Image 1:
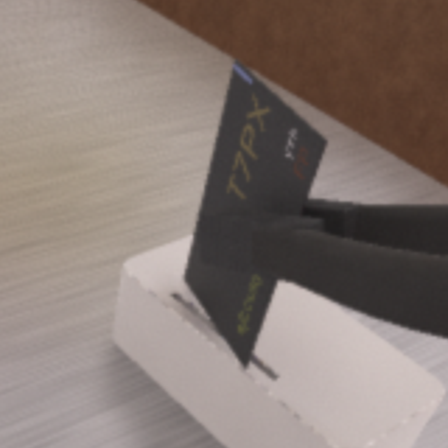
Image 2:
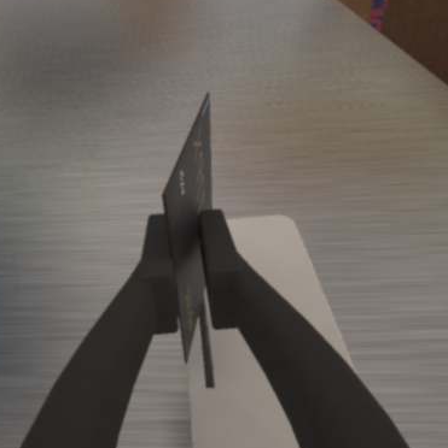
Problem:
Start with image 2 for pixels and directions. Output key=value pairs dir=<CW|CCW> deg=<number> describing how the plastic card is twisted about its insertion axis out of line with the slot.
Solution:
dir=CW deg=17
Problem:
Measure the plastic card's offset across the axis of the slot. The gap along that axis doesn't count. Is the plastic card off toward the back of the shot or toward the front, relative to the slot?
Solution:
Toward the back
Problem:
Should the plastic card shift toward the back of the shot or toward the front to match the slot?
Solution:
Toward the front
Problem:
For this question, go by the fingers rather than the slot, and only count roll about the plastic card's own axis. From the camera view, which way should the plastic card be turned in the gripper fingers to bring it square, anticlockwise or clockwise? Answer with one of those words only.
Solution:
anticlockwise
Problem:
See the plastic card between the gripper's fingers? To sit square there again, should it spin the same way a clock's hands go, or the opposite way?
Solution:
It should spin the opposite way to a clock's hands, by 17°.
